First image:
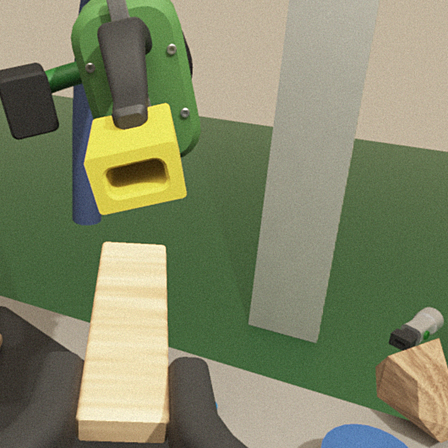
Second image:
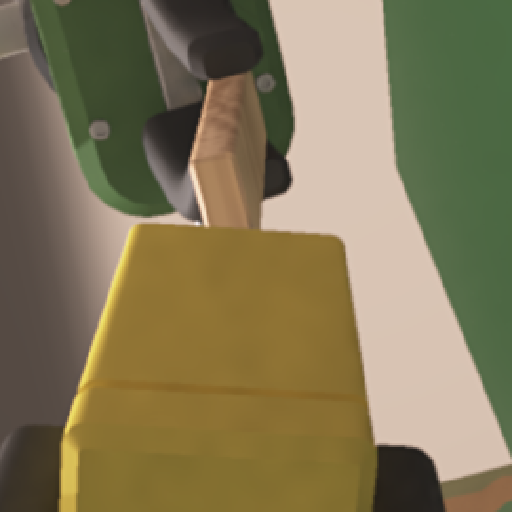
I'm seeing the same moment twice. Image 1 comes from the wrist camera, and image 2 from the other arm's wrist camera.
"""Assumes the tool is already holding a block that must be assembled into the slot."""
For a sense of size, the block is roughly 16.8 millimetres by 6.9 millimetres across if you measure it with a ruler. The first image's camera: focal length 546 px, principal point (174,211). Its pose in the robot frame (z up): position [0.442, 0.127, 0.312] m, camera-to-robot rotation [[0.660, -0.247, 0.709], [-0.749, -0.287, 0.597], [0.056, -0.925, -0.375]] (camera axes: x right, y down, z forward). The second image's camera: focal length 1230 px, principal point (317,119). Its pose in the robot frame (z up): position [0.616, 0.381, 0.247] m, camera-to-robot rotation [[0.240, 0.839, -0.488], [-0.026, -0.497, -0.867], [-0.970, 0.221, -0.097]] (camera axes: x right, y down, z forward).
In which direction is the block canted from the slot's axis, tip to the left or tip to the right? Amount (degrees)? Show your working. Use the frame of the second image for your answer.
Tip at (224,210)
50 mm back along its center line: (238,110)
If it were straight, that would be at (235,120)
The difference has a component of 2.8 px to the right
At about 5.44 px/mm, that's 2.8 / 5.44 = 0.5 mm
Its back end leans asin(0.5 / 50) = 1° that way, so its tip points to the left
=> 1° left
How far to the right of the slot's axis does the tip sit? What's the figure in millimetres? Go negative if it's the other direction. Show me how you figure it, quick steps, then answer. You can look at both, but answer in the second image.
Tip at (224,210), slot at (228,371)
Gap along the axis ≈ 50.4 mm
Pushed straight in, it lands at (205,370)
Its miss has a component of 22.8 px to the left
Scale that way ≈ 9.48 px/mm
Offset = 22.8 / 9.48 = 2.4 mm
=> -2.4
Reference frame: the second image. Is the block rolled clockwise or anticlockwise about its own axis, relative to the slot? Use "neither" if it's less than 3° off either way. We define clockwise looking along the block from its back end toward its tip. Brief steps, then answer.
Across its tip, its midline runs from (205,214) to (243,206)
Matched to the slot, that would run from (205,209) to (243,212)
So it's rolled about 17° clockwise
=> clockwise
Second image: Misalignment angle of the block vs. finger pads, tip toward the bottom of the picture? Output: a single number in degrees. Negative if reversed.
0
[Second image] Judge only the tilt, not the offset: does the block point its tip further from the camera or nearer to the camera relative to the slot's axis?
further
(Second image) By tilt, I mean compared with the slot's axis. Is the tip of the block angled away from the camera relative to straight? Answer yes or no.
yes
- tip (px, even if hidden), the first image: (133,253)
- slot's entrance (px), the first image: (136,179)
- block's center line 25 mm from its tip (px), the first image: (129,315)
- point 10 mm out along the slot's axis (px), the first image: (136,192)
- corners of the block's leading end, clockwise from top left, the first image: (105,242), (163,246), (161,263), (104,259)
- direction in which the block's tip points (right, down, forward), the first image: [-0.03, -0.50, 0.86]
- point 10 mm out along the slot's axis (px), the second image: (231,331)
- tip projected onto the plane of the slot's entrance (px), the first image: (134,173)
